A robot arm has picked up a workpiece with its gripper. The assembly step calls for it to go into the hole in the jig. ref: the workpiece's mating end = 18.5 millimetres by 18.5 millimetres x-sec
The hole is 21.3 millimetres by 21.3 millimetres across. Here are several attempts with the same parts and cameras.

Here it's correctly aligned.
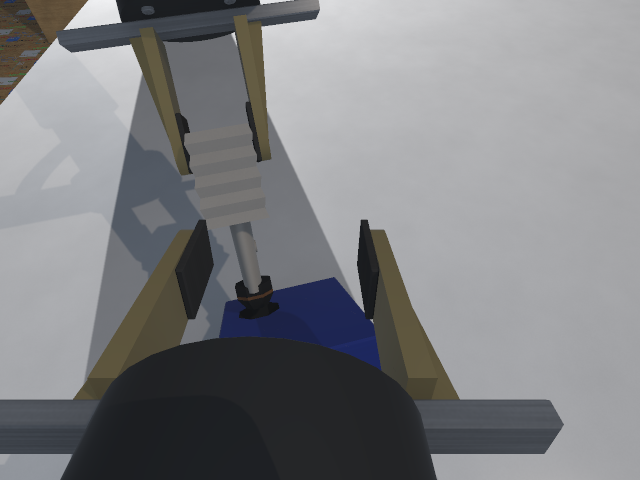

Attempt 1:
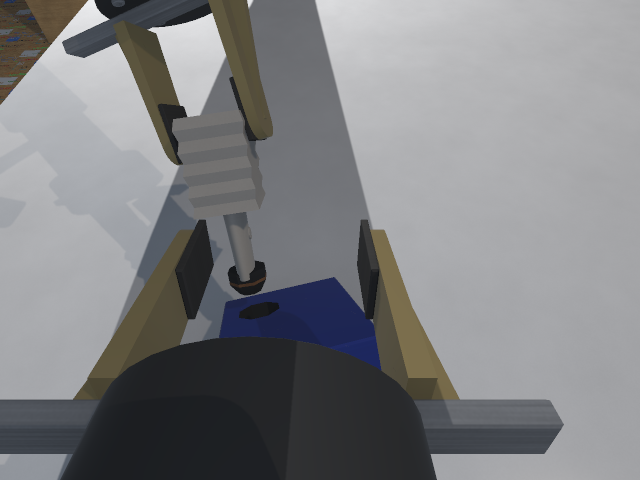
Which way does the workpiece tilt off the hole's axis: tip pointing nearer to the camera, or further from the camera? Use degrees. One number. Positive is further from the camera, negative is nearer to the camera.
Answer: +7

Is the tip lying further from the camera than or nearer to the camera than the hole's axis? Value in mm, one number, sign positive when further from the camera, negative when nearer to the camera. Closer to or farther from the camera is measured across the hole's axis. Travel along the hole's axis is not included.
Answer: +3

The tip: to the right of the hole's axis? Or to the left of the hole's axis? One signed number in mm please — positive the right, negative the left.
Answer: -2
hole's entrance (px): [259, 310]
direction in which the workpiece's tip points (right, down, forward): [0.14, 0.95, 0.29]

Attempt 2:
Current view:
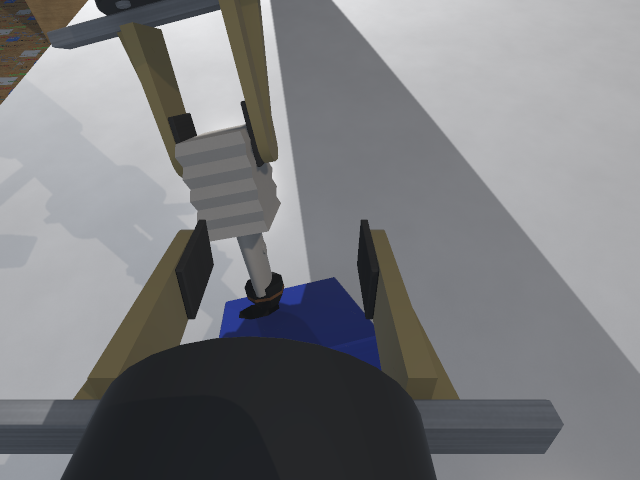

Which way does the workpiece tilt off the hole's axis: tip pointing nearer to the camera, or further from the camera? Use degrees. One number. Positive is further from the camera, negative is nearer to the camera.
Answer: +10

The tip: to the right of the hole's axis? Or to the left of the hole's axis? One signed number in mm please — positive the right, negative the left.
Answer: +6
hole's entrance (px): [259, 310]
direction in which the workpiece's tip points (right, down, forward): [0.20, 0.91, 0.36]

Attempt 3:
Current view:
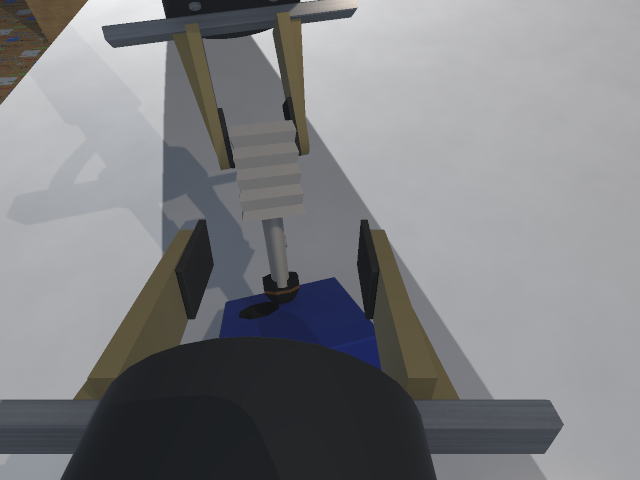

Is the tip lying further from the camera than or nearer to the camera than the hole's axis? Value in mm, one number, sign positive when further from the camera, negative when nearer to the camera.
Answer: 0

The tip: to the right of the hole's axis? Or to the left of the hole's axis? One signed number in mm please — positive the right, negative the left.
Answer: +13
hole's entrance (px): [259, 310]
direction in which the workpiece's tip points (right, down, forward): [0.12, 0.98, 0.18]

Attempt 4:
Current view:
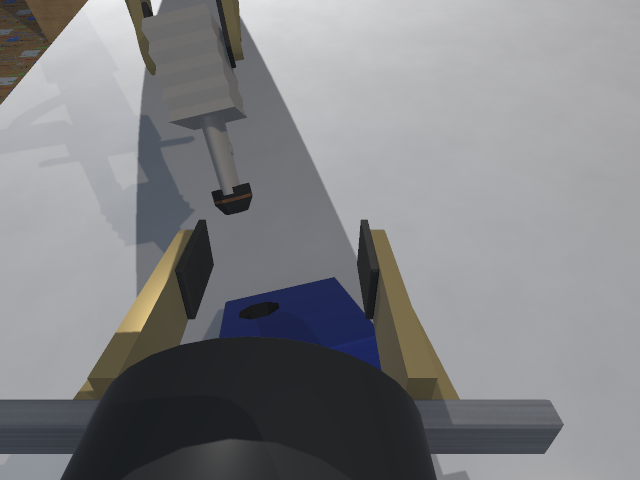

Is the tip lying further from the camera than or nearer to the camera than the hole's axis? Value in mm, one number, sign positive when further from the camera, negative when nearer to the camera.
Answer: +3

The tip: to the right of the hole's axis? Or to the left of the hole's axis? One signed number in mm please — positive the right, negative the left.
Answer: 0
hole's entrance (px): [259, 310]
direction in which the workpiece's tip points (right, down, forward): [0.22, 0.96, 0.19]

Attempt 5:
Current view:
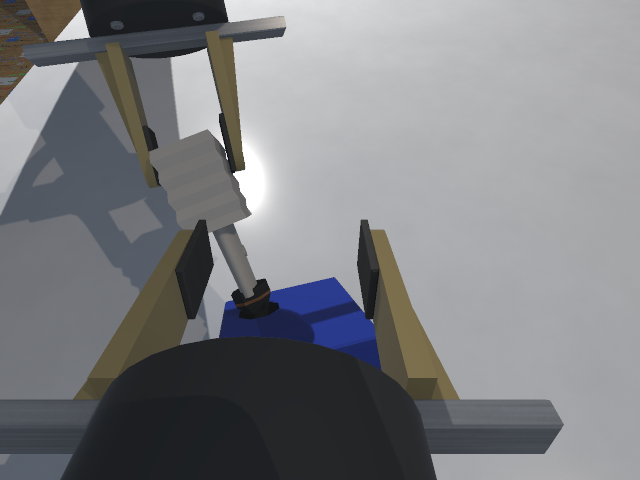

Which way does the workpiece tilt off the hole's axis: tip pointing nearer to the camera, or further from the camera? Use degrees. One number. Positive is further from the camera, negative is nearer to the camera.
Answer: -5

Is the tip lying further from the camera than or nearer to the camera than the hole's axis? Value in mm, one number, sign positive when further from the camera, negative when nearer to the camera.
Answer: -3

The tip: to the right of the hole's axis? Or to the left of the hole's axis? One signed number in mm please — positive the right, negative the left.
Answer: 0
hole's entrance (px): [259, 310]
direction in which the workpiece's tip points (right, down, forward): [0.37, 0.92, 0.13]

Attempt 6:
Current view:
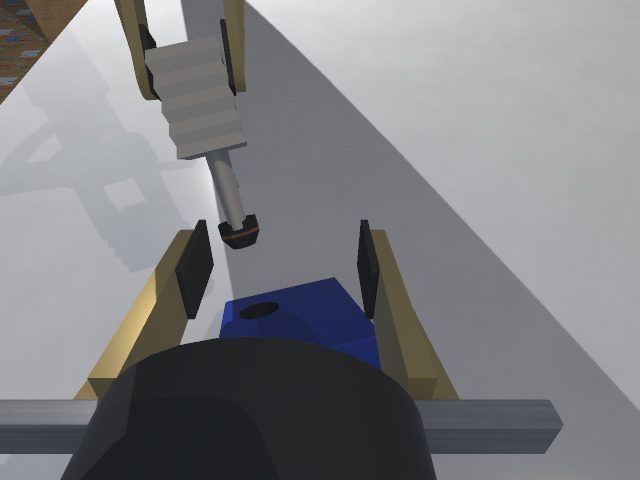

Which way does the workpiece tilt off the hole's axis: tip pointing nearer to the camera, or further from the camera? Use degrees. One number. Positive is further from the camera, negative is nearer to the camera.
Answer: +2

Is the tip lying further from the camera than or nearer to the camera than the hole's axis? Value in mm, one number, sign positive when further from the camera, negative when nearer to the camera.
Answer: -6
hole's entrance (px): [259, 310]
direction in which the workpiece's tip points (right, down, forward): [0.24, 0.94, 0.22]

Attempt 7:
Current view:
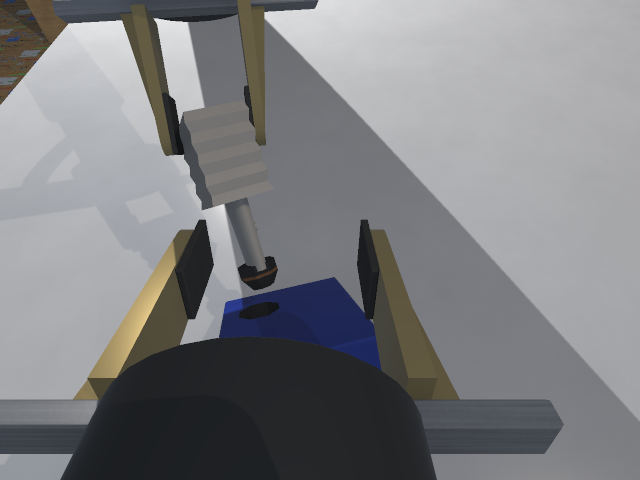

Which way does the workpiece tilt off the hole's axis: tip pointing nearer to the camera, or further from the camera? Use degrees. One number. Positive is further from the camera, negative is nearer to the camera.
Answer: -3

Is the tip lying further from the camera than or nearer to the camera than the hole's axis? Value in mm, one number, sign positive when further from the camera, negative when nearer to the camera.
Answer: 0

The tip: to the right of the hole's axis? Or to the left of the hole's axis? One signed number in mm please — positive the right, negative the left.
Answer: +5
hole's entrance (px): [259, 310]
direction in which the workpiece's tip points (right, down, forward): [0.28, 0.95, 0.15]
